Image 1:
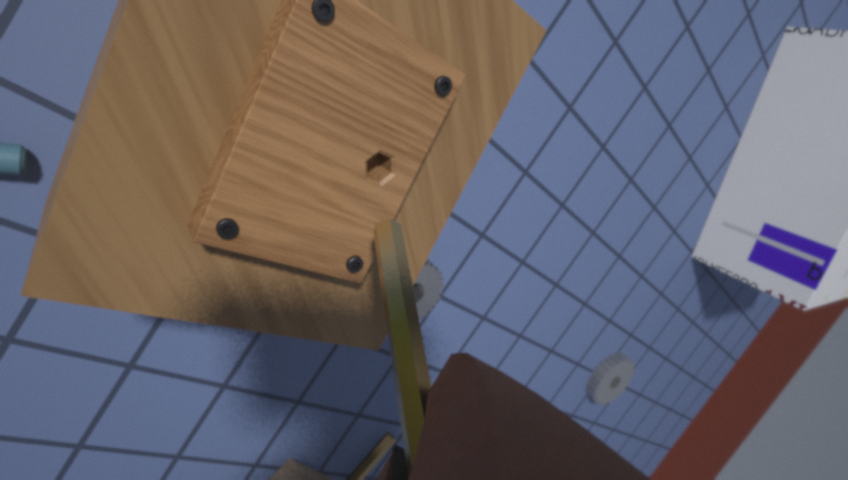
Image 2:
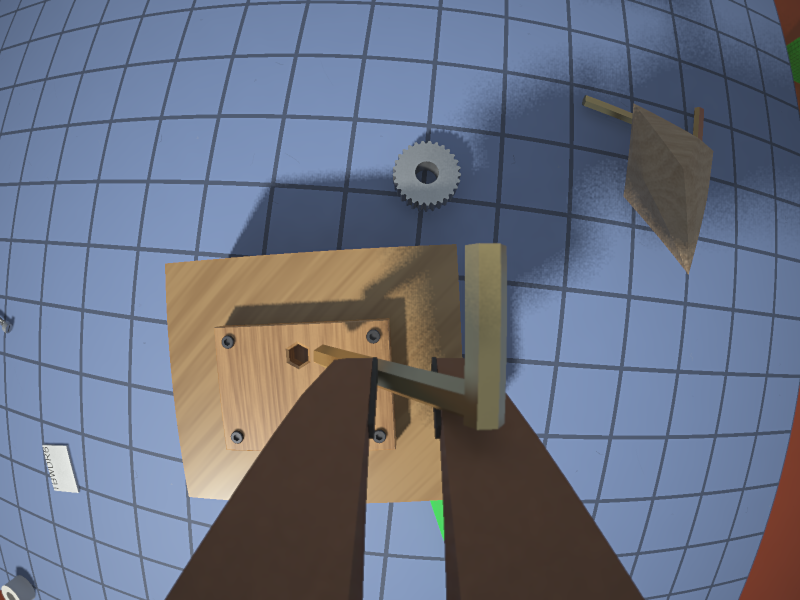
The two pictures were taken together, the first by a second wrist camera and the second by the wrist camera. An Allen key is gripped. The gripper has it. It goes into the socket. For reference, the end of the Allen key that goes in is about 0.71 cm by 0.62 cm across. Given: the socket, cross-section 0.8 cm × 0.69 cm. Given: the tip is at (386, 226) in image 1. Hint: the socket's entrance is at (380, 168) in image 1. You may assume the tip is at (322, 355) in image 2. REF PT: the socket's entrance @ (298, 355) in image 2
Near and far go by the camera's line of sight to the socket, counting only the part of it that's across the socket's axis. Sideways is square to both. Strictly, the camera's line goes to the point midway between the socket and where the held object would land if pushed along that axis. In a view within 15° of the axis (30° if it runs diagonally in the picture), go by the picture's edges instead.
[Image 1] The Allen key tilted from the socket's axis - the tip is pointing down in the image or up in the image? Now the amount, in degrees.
Up, 30°
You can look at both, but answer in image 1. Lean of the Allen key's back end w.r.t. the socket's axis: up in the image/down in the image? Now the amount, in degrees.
Down, 30°
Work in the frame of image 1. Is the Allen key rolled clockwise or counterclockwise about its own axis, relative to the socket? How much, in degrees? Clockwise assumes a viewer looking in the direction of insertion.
Clockwise, 3°
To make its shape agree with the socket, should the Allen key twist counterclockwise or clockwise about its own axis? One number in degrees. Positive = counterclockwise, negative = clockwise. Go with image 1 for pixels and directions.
+3
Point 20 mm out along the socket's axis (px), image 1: (418, 195)
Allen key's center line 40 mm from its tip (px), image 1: (413, 387)
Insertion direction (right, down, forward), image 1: [-0.50, -0.41, 0.77]
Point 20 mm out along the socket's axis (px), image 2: (282, 363)
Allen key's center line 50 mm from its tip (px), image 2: (404, 381)
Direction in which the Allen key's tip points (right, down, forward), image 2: [-0.52, 0.00, 0.86]
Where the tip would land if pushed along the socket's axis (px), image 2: (329, 350)
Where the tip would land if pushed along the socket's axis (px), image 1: (365, 208)
